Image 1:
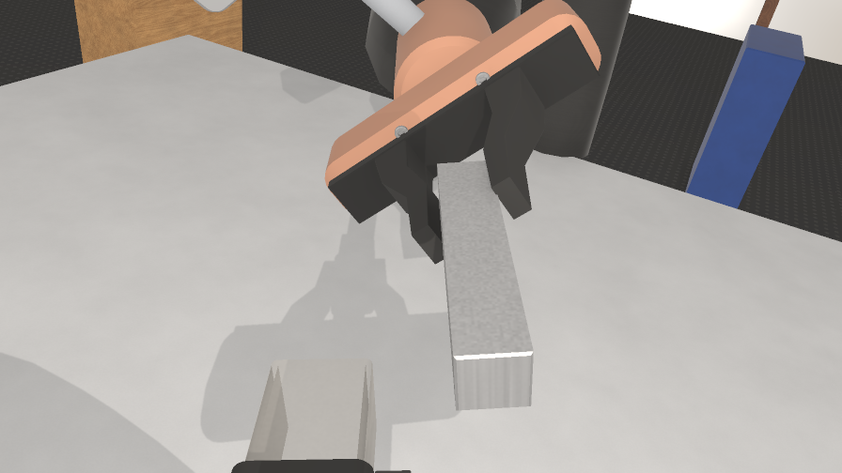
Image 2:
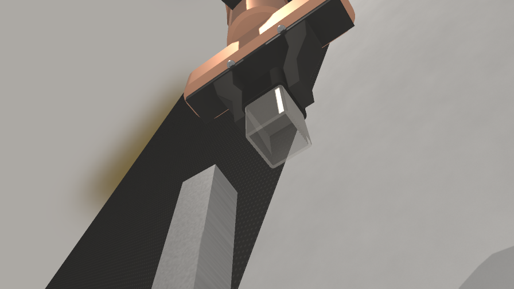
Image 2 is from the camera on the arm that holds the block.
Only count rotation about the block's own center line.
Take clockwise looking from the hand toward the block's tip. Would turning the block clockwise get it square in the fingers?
Yes

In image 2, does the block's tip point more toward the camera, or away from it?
Away
